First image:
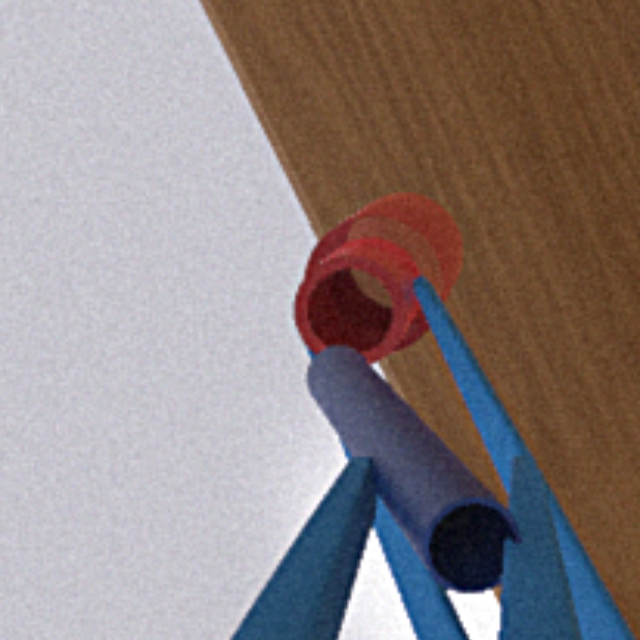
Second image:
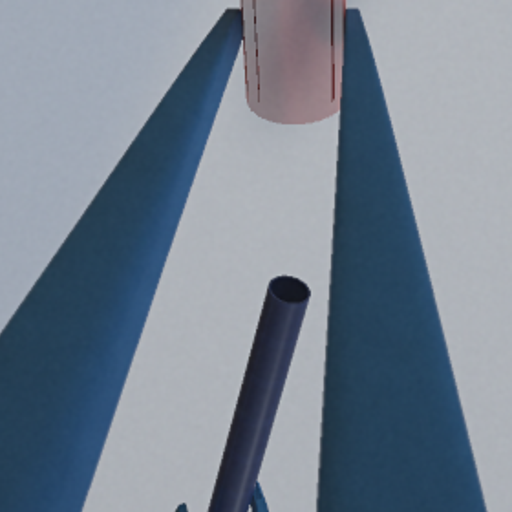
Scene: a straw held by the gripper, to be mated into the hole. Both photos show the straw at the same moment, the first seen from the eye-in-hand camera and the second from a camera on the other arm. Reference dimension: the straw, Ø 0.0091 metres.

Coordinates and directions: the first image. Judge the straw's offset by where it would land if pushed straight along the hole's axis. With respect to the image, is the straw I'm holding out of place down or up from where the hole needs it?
down
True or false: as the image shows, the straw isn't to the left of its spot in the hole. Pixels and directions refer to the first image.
True
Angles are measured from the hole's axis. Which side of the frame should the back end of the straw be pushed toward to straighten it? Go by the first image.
Left
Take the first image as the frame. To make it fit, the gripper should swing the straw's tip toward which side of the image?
Right
